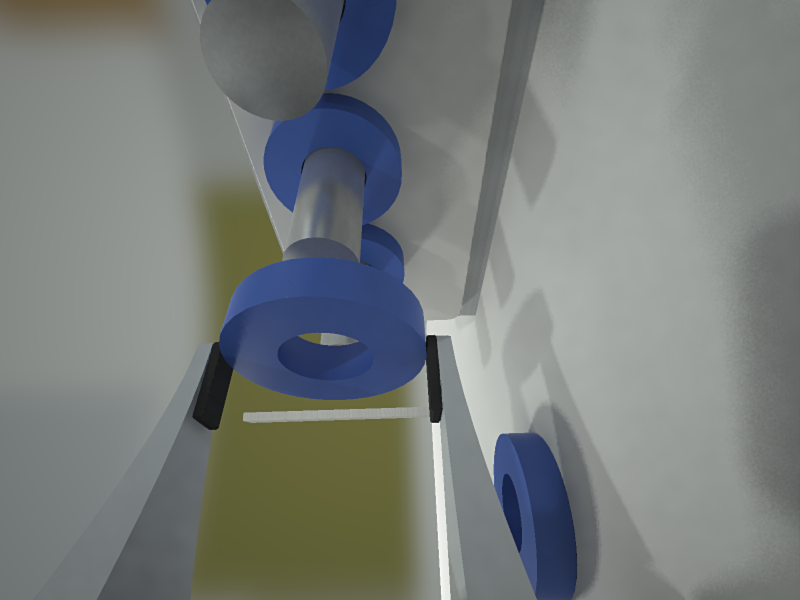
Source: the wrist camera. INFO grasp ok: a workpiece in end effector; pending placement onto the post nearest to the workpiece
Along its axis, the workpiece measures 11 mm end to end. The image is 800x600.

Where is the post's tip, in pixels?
[321, 265]
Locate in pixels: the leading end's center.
[330, 322]
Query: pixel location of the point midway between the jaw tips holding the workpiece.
[328, 346]
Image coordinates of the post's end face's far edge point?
[319, 289]
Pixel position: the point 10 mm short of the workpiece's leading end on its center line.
[326, 356]
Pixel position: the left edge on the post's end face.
[282, 260]
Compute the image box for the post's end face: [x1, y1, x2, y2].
[282, 237, 359, 289]
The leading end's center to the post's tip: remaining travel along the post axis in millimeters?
19.5 mm
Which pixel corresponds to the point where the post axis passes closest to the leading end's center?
[313, 321]
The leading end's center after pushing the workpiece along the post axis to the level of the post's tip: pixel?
[336, 266]
